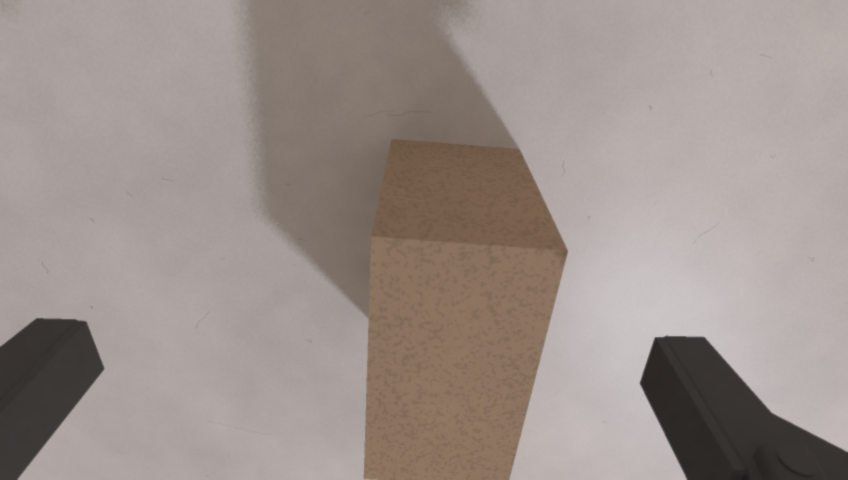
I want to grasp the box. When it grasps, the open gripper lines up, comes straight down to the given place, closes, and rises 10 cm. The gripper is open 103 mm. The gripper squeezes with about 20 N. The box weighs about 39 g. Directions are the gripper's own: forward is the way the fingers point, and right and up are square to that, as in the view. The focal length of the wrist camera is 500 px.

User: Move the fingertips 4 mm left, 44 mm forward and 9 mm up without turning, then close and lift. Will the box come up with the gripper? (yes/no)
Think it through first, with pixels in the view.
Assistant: Open fingertips: [171, 198] and [574, 210]
Their height above the table: 24 mm
Way in: clear.
The fingers overlap it by 34 mm from their tips.
Width at the pads: 39 mm
Once gripped, the pads press on it about 5° from head-on.
Weight: about 39 g
Center of mass: [446, 303], 27 mm horizontally from the middle of where it's gripped
The pads can hold that.
Answer: yes

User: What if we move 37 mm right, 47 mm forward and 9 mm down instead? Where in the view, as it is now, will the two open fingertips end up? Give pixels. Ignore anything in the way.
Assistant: [337, 259] and [707, 269]
